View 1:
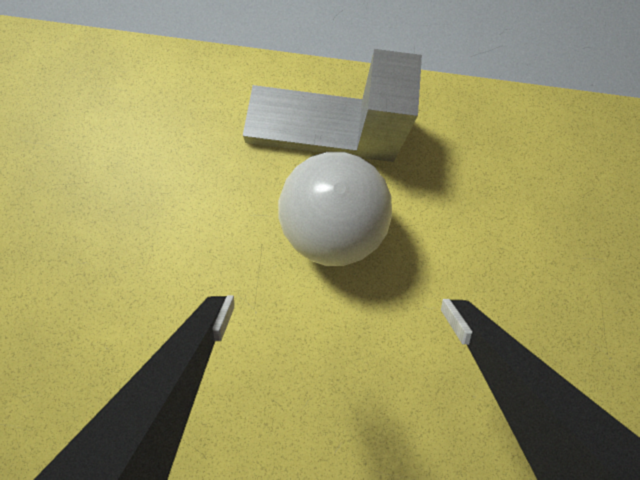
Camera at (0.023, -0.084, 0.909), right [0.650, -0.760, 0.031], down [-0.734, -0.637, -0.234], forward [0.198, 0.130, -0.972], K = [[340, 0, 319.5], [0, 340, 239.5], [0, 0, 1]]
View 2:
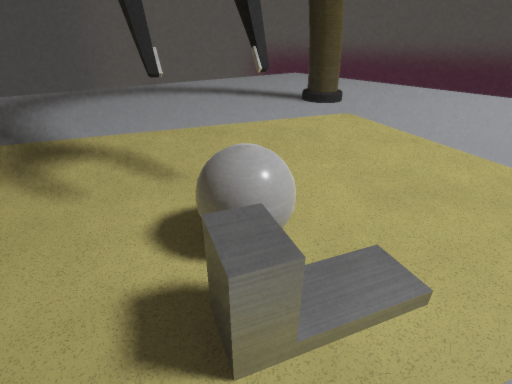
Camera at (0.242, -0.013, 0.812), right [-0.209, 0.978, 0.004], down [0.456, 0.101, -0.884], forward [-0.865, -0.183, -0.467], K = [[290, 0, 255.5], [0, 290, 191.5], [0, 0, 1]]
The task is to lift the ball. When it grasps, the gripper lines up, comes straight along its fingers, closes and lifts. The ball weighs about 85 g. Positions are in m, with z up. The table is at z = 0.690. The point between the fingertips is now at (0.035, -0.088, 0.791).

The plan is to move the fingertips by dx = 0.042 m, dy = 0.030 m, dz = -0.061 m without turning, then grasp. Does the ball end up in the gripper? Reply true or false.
true

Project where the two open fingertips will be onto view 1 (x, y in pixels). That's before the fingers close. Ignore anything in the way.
(271, 213) and (400, 215)

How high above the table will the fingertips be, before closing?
0.040 m
